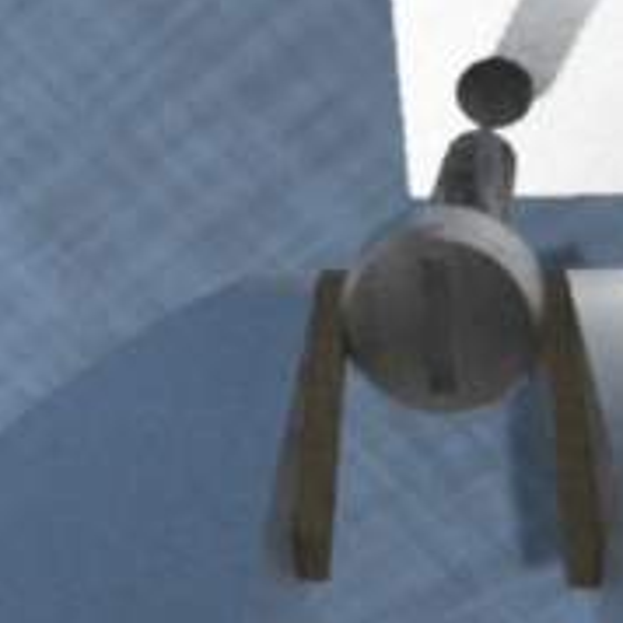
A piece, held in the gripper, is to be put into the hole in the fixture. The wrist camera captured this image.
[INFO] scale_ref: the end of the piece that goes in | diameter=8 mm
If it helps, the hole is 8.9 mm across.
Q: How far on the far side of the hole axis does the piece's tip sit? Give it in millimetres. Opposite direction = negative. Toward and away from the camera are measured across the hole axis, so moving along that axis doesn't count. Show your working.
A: Tip at (480, 163), hole at (494, 93)
Gap along the axis ≈ 11.9 mm
Pushed straight in, it lands at (485, 116)
Its miss has a component of 23.7 px farther from the camera
Scale that way ≈ 8.26 px/mm
Offset = 23.7 / 8.26 = 2.9 mm
Answer: 2.9

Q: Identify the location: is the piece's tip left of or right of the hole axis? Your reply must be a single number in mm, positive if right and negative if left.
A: -0.6

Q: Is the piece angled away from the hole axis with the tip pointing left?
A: No

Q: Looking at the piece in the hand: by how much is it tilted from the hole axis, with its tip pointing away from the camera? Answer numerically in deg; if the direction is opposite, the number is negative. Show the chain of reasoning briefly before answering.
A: Tip at (480, 163)
30 mm back along its center line: (455, 262)
If it were straight, that would be at (462, 321)
The difference has a component of 55.0 px closer to the camera
At about 10.35 px/mm, that's 55.0 / 10.35 = 5.3 mm
Its back end leans asin(5.3 / 30) = 10° that way, so its tip points farther from the camera
Answer: 10

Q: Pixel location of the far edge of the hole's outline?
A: (490, 129)

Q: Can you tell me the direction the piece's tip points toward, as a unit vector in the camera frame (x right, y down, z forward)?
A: [0.21, -0.21, 0.95]

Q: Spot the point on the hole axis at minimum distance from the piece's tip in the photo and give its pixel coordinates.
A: (489, 139)
